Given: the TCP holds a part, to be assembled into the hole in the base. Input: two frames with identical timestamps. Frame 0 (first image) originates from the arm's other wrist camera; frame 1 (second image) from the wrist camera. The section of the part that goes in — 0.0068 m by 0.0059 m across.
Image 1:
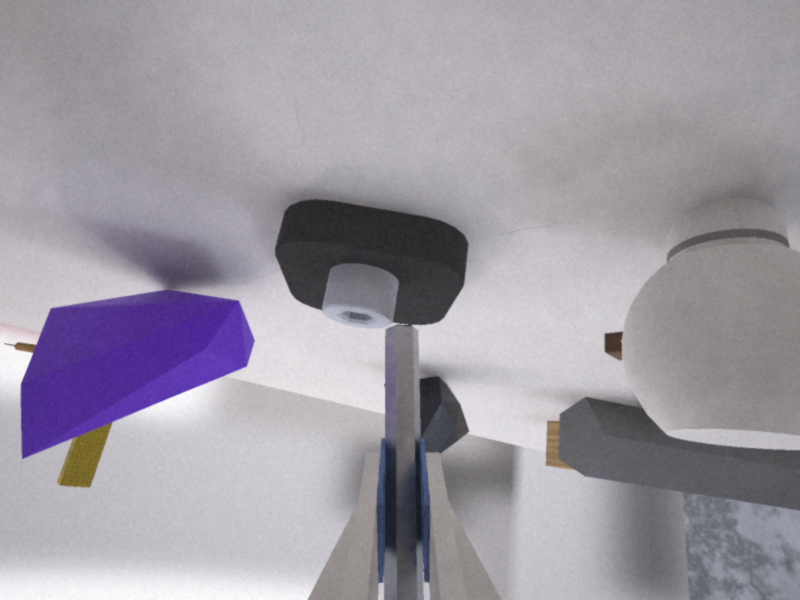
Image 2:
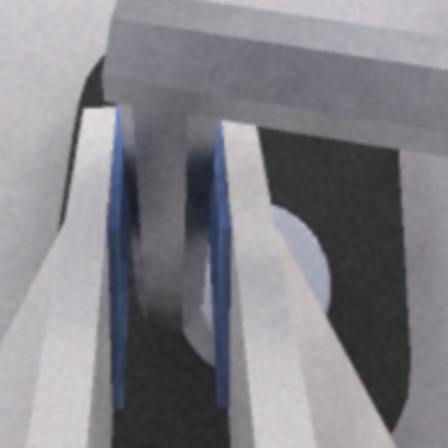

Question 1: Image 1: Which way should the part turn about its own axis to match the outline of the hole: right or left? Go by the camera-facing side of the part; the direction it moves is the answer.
Left

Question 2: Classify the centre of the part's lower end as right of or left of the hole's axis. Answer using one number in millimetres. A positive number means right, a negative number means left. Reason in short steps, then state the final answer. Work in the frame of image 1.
Tip at (401, 328), hole at (357, 318)
Gap along the axis ≈ 1.7 mm
Pushed straight in, it lands at (403, 320)
Its miss has a component of 45.8 px right
Scale that way ≈ 4.81 px/mm
Offset = 45.8 / 4.81 = 9.5 mm
Answer: 9.5

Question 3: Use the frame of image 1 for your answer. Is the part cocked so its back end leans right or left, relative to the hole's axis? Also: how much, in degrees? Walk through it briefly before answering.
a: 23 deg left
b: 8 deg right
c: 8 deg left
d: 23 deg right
Tip at (401, 328)
30 mm back along its center line: (403, 487)
If it were straight, that would be at (378, 485)
The difference has a component of 24.3 px right
At about 5.49 px/mm, that's 24.3 / 5.49 = 4.4 mm
Its back end leans asin(4.4 / 30) = 8° that way, so its tip points left
Answer: b

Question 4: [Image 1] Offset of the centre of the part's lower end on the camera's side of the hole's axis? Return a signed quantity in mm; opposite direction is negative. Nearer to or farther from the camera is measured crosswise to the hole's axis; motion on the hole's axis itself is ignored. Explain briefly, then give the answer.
Image 1: tip at (401, 328), hole at (357, 318)
Image 2: tip at (169, 297), hole at (260, 275)
Let g be the gap along the axis, d the offset away from image 1's camera, and s the offset to the right in image 1
s ≈ 9.5 mm
In image 1 it looks 0.4 mm out along the axis: 0.96 g + 0.28 d - 0.01 s = 0.4
In image 2 it looks -7.6 mm out along the axis: 0.33 g + 0.76 d - 0.56 s = -7.6
Solving: g = 1.6 mm, d = -3.7 mm
Answer: 3.7
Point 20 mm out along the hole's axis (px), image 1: (339, 414)
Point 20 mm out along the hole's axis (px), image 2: (307, 215)
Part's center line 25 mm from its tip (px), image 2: (169, 214)
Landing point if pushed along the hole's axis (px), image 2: (167, 302)
